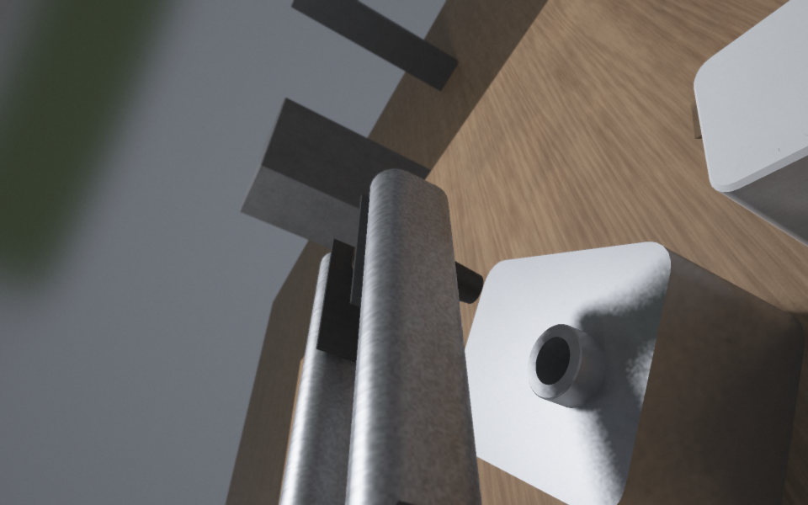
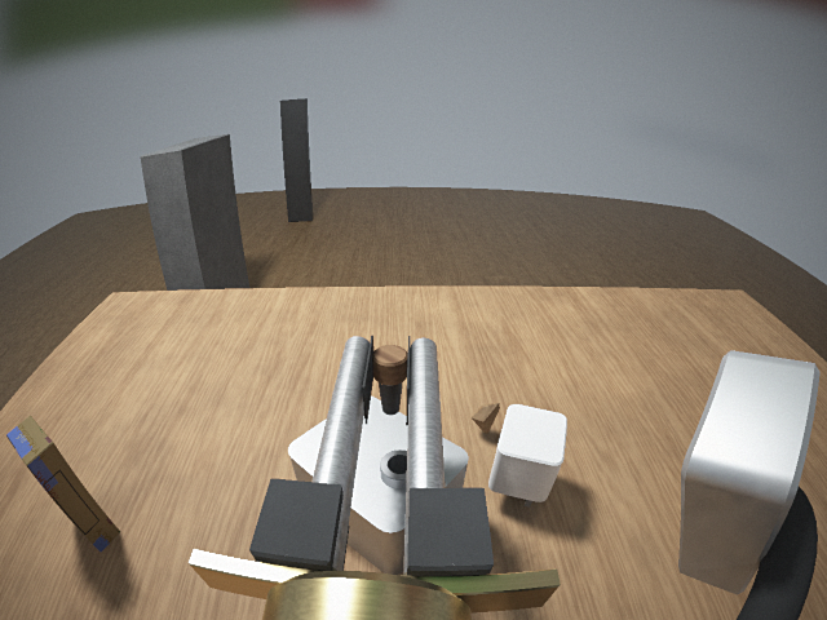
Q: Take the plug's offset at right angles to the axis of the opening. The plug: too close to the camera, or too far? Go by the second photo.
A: Too far
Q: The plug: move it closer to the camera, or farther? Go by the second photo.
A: Closer
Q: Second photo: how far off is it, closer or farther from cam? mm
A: farther, 21.8 mm
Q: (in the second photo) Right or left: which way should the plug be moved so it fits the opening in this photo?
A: right
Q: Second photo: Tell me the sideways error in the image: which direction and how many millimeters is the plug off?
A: Left, 4.3 mm
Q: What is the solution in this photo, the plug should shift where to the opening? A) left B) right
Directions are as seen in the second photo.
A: B
